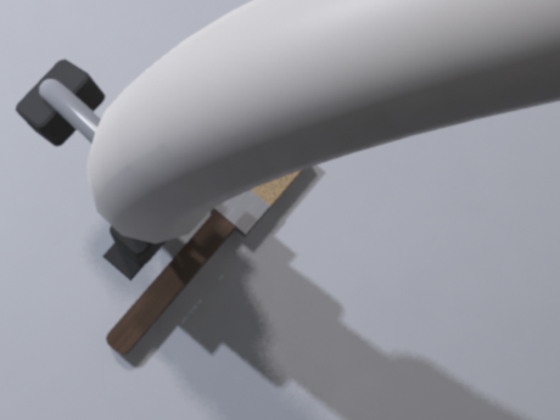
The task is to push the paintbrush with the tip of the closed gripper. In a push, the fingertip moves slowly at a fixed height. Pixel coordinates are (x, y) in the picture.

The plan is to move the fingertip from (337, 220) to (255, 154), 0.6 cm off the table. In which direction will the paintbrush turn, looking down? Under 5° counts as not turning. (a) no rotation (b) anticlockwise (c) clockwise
b
